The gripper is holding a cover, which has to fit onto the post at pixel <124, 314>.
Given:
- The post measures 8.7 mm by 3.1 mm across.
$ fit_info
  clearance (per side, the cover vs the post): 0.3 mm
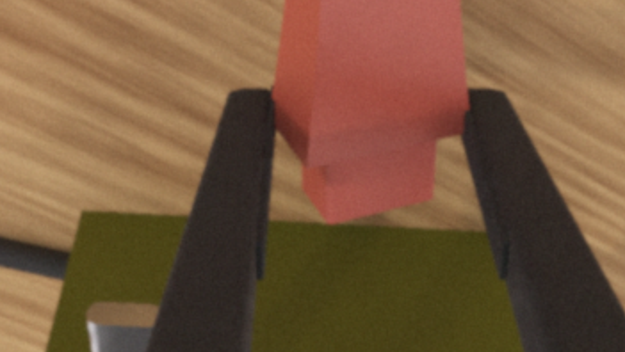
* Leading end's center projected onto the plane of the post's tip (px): [365, 203]
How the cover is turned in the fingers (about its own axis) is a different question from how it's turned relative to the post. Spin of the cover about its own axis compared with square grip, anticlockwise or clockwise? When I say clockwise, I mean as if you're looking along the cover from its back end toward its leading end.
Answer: Anticlockwise
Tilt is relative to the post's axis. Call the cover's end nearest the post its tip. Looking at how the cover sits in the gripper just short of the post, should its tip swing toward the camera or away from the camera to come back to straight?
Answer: Its tip should swing 16° away from the camera.
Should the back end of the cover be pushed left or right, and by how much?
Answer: Right, 4°
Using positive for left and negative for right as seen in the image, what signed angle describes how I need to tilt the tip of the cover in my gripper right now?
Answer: 4°
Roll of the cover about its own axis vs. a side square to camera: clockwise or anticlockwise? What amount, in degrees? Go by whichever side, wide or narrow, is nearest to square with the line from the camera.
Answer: Anticlockwise, 26°
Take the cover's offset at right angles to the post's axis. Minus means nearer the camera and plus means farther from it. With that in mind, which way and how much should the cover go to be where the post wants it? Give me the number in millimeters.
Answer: -17.8 mm
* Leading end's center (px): [367, 193]
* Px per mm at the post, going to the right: 8.7
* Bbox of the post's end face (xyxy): [86, 302, 161, 326]
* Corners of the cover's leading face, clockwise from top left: [300, 187], [401, 164], [435, 200], [328, 226]
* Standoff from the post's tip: 2.0 mm
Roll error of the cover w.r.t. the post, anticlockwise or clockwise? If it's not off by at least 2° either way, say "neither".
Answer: Anticlockwise
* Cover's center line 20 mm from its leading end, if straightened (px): [384, 81]
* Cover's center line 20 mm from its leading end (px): [370, 56]
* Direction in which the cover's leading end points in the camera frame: [0.00, 0.91, 0.42]
